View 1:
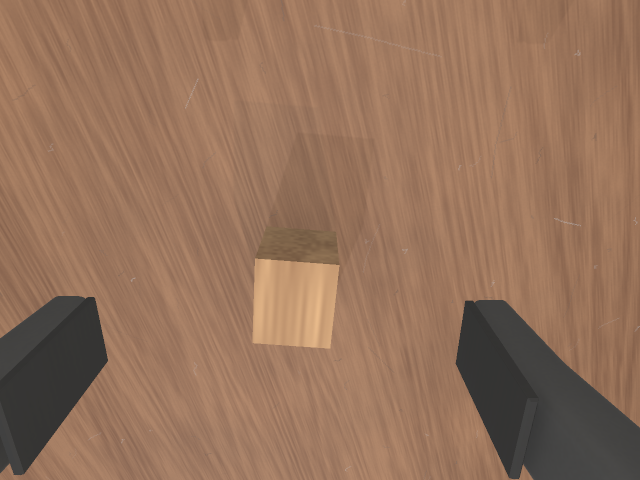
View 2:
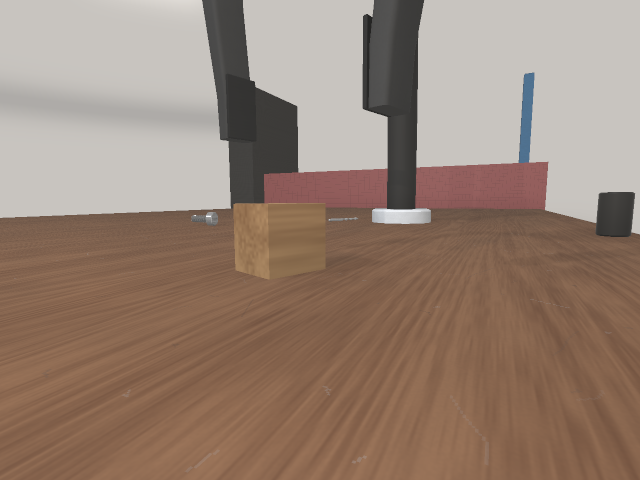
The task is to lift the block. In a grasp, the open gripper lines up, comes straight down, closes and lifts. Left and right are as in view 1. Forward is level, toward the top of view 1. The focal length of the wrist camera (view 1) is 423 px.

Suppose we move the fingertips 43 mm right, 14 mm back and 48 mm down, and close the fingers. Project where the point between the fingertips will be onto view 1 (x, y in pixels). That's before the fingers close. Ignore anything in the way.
(402, 291)

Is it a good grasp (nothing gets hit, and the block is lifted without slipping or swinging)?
No.

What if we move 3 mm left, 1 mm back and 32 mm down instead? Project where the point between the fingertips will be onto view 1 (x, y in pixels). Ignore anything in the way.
(280, 282)

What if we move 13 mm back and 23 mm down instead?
(288, 325)
